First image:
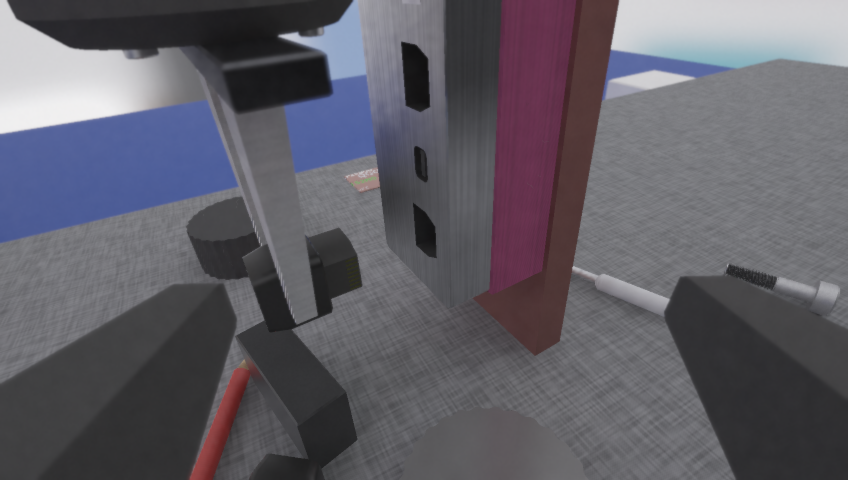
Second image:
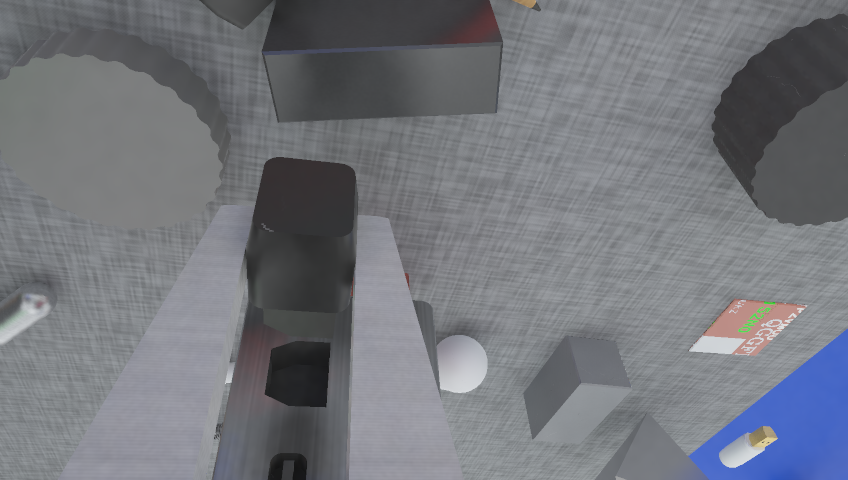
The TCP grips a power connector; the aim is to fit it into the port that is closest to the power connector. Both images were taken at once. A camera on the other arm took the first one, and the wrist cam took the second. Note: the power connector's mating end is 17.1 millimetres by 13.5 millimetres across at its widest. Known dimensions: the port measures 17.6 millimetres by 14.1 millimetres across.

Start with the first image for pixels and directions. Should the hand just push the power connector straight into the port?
Yes. It's lined up and straight, so guide it straight in.
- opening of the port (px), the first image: [424, 233]
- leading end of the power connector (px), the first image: [351, 259]
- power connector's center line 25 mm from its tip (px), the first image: [270, 289]
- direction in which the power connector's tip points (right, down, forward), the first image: [0.86, -0.31, 0.41]
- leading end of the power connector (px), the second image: [301, 302]
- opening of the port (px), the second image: [298, 372]
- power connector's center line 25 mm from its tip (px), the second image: [306, 212]
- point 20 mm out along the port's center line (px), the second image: [300, 321]
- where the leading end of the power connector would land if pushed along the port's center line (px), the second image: [298, 373]
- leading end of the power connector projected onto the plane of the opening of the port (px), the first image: [424, 232]
